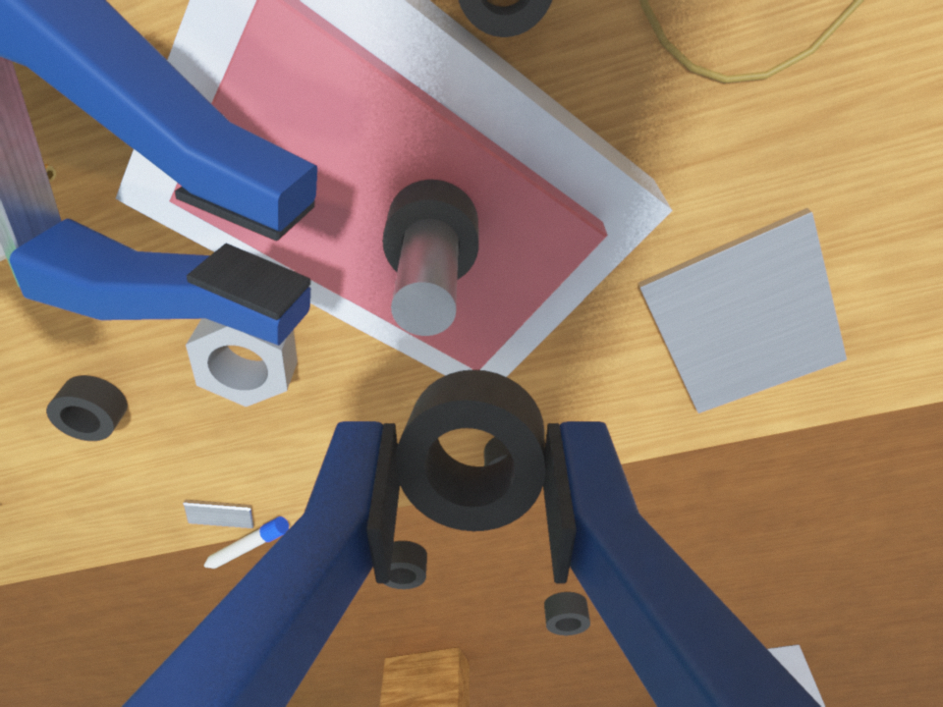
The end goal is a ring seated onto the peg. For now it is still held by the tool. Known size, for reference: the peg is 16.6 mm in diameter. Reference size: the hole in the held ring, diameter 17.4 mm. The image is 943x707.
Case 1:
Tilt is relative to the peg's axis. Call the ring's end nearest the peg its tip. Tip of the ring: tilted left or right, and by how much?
Right by 7°
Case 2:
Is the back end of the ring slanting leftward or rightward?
It slants leftward.
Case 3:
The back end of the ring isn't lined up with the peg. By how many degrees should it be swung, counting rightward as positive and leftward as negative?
+7°
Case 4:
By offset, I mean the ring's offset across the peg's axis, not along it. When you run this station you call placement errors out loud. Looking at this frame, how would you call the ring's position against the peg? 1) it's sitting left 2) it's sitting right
2
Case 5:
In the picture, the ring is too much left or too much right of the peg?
Too much right
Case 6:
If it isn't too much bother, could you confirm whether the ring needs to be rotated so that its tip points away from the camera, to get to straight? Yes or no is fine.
No
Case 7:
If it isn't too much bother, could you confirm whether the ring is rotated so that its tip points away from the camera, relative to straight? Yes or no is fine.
Yes
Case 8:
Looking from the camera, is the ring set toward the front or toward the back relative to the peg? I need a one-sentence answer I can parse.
It is set toward the back.
